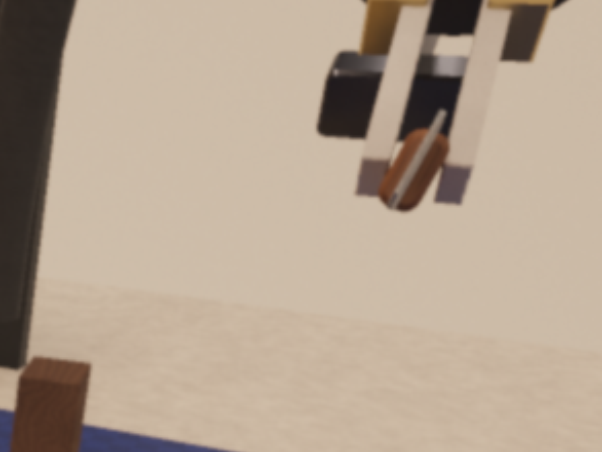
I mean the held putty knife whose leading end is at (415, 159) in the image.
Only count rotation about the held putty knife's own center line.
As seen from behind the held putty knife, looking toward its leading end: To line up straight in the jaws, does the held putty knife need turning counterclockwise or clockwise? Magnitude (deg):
16° clockwise
